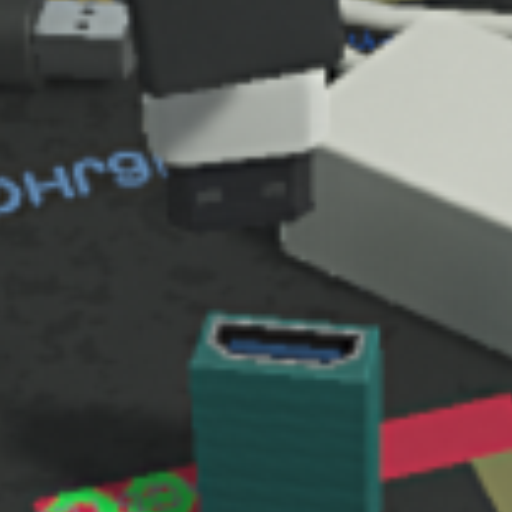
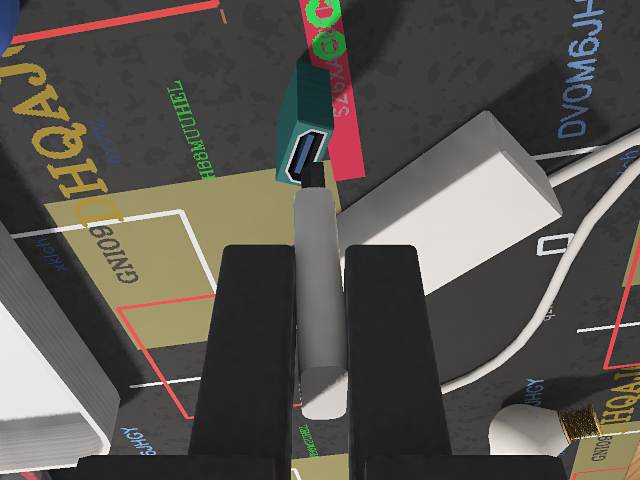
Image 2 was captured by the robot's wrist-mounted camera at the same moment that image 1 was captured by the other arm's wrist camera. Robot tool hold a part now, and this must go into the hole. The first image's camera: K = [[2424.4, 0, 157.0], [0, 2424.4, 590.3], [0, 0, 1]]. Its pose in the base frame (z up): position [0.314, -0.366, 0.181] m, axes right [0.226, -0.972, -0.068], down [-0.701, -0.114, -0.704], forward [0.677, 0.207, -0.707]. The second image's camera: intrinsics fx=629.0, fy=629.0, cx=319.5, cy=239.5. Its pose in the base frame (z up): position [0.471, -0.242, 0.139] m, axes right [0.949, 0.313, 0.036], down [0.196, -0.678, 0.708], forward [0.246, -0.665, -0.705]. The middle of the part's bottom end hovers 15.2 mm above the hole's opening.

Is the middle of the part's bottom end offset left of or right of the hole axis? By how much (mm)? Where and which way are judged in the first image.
Left, 3.7 mm
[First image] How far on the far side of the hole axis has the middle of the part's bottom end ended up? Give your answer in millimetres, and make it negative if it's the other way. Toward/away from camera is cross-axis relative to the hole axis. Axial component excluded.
1.1
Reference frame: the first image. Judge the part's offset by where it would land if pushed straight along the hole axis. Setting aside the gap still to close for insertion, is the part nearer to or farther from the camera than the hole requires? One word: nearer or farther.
farther
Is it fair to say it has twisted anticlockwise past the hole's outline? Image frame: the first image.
Yes
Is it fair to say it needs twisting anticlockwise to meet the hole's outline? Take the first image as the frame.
No
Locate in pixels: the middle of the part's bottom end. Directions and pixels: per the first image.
(241, 216)
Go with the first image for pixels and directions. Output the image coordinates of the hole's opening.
(284, 344)
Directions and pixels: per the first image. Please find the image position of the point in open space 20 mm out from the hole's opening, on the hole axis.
(278, 179)
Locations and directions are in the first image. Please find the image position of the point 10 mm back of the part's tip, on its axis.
(236, 128)
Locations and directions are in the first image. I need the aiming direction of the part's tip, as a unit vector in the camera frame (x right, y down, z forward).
[0.07, 0.71, 0.70]
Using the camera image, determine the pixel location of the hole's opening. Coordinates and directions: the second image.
(304, 156)
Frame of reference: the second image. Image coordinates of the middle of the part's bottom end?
(312, 188)
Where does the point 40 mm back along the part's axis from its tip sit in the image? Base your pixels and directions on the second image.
(321, 349)
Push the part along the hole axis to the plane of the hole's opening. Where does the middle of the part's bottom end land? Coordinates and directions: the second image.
(310, 143)
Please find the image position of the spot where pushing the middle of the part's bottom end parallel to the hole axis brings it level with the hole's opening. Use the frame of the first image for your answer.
(247, 338)
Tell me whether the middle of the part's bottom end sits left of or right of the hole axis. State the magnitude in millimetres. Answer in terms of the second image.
Right, 1.5 mm
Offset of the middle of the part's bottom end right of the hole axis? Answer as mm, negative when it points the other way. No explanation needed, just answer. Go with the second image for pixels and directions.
1.5
